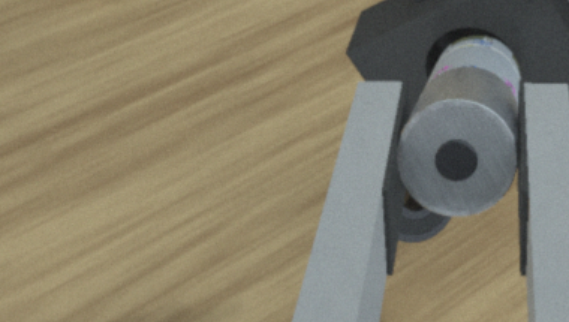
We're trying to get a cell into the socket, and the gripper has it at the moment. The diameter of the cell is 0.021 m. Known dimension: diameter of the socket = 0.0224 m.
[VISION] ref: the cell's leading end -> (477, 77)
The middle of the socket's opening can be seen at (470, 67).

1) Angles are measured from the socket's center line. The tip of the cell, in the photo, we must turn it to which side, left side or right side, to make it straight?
left
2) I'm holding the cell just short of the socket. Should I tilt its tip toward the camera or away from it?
Toward the camera.
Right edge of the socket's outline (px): (514, 72)
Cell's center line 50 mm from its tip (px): (464, 129)
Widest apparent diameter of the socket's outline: 90 px
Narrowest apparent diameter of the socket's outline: 79 px
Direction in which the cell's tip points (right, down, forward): [0.02, -0.19, 0.98]
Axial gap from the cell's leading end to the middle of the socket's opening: 3.7 mm
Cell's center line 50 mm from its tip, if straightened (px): (465, 199)
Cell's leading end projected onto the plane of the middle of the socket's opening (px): (478, 70)
